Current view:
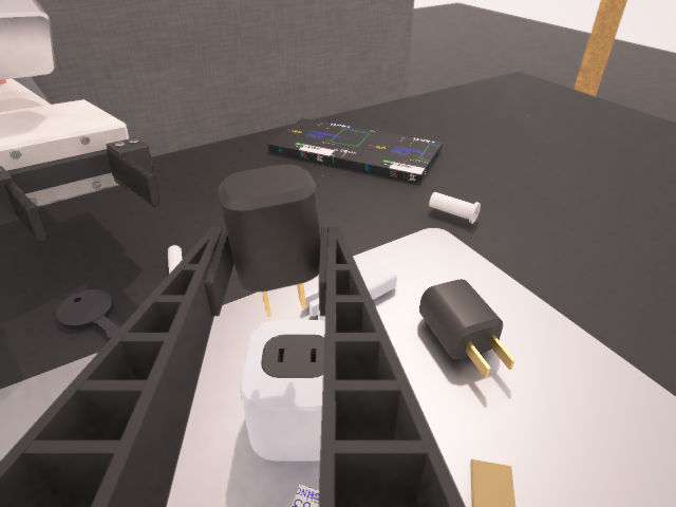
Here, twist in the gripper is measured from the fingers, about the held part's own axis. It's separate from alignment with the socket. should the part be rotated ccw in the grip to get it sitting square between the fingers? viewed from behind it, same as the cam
no

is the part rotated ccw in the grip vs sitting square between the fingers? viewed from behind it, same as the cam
yes

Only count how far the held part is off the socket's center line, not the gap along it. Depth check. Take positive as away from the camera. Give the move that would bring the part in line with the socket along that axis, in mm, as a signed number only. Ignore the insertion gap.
-1.4

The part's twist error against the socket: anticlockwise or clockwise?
The twist error is anticlockwise.

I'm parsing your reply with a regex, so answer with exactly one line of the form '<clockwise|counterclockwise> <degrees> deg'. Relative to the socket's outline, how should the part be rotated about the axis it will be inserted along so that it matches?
clockwise 16.5 deg

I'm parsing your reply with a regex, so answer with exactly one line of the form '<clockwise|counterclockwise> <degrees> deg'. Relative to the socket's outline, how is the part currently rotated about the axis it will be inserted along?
counterclockwise 16.5 deg

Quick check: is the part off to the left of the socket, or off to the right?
It's off to the left.

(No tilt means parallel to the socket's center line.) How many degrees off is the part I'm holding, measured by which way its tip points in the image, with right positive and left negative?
2.5°

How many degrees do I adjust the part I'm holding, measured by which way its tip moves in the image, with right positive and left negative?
-2.5°
